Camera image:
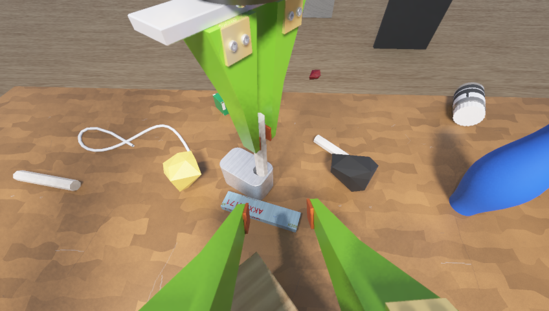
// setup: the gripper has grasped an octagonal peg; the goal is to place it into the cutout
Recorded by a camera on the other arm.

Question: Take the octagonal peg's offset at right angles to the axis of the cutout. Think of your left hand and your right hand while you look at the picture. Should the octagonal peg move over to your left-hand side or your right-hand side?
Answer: It should move over to the left-hand side.
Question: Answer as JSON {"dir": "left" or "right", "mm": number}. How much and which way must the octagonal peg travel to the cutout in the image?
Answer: {"dir": "left", "mm": 3}
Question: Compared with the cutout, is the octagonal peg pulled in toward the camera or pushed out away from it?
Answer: Pulled in
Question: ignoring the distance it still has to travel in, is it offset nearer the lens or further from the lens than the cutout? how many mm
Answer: nearer the lens, 3 mm
